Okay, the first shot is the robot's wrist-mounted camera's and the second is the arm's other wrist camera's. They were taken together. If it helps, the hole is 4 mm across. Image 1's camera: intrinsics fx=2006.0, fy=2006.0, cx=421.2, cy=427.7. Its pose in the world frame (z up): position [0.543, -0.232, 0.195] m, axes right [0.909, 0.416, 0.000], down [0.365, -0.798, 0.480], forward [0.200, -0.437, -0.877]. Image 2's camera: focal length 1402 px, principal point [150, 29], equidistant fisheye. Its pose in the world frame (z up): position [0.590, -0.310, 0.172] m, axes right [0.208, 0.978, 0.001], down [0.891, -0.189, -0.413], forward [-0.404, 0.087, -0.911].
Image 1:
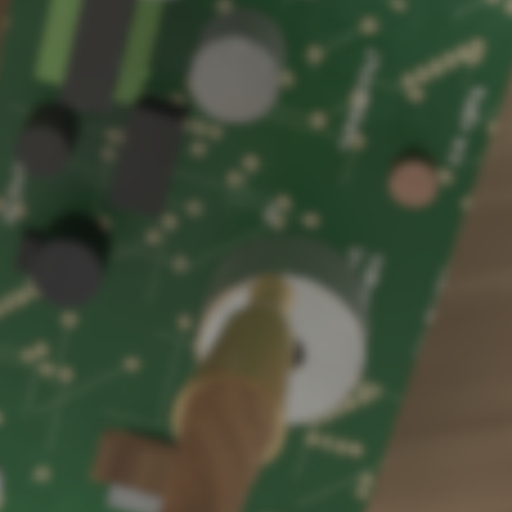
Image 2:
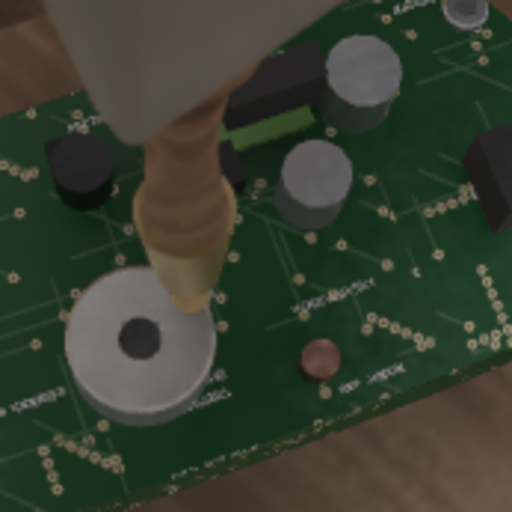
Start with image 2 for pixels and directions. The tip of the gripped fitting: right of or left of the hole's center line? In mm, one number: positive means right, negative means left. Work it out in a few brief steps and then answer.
Tip at [189, 294], hole at [140, 337]
Gap along the axis ≈ 1.0 mm
Pushed straight in, it lands at [189, 296]
Its miss has a component of 49.3 px right
Scale that way ≈ 10.87 px/mm
Offset = 49.3 / 10.87 = 4.5 mm
Answer: +4.5

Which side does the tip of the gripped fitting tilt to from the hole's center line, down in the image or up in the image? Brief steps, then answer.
Tip at [189, 294]
30 mm back along its center line: [182, 170]
If it were straight, that would be at [201, 194]
The difference has a component of 24.2 px up in the image
At about 13.29 px/mm, that's 24.2 / 13.29 = 1.8 mm
Its back end leans asin(1.8 / 30) = 3° that way, so its tip points down in the image
Answer: Down

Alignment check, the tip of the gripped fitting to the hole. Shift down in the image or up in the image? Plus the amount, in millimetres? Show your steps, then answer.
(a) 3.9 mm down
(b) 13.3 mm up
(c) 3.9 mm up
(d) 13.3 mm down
Tip at [189, 294], hole at [140, 337]
Gap along the axis ≈ 1.0 mm
Pushed straight in, it lands at [189, 296]
Its miss has a component of 41.1 px up in the image
Scale that way ≈ 10.59 px/mm
Offset = 41.1 / 10.59 = 3.9 mm
Answer: a

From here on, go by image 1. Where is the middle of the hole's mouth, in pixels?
[280, 354]

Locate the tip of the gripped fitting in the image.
[272, 294]

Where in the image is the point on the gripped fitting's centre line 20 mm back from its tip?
[233, 409]

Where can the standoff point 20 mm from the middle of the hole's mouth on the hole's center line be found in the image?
[264, 474]

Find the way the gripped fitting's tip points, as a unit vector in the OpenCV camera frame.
[0.08, -0.48, 0.87]

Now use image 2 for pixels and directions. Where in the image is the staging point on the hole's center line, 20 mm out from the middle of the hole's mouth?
[138, 284]

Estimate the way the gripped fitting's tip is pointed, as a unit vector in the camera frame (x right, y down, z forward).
[0.04, 0.47, 0.88]

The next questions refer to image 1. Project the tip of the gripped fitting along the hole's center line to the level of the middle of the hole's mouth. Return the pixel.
[273, 289]

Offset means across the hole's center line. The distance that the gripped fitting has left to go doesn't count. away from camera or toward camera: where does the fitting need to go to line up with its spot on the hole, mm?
away from camera, 5.8 mm

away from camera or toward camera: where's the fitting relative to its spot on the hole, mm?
toward camera, 5.8 mm
